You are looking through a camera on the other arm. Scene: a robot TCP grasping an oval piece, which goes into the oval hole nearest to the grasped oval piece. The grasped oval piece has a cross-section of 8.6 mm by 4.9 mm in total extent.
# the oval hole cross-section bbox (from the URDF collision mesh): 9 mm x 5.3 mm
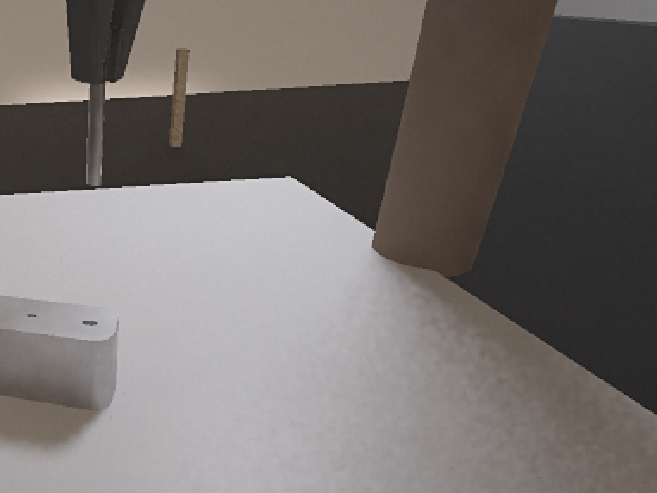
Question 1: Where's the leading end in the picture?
[93, 183]
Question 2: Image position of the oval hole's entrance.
[89, 322]
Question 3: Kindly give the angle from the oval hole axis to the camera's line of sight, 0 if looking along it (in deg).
59 degrees
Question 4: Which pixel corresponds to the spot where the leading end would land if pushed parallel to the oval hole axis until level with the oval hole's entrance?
[90, 317]
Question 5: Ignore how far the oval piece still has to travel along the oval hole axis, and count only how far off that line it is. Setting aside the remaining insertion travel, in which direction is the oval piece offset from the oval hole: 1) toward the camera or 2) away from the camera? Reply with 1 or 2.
2
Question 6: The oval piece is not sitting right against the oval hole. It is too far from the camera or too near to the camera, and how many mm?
Too far from the camera, by 5.4 mm.
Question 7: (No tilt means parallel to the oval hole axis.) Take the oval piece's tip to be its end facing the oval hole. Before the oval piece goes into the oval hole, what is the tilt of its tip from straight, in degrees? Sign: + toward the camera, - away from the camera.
-5°
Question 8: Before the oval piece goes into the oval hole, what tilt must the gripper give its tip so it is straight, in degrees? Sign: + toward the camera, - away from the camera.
+5°
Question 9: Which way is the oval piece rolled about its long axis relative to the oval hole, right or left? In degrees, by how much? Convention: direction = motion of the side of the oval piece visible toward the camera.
Hard to tell from this view: somewhere between 41 degrees left and 6 degrees right. A closer look or another angle would help.
